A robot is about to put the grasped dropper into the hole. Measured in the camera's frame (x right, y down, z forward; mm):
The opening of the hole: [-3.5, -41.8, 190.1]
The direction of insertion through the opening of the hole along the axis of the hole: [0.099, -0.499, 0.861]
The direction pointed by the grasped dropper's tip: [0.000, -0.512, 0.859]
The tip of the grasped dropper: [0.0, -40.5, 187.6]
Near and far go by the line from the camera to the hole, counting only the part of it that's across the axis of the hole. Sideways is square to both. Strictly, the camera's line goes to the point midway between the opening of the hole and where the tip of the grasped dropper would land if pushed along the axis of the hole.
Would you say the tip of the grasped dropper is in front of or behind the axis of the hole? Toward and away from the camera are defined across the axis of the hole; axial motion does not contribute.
in front
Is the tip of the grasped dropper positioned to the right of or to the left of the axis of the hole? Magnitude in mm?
right, 4 mm
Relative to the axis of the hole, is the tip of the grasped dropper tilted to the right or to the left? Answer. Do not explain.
left
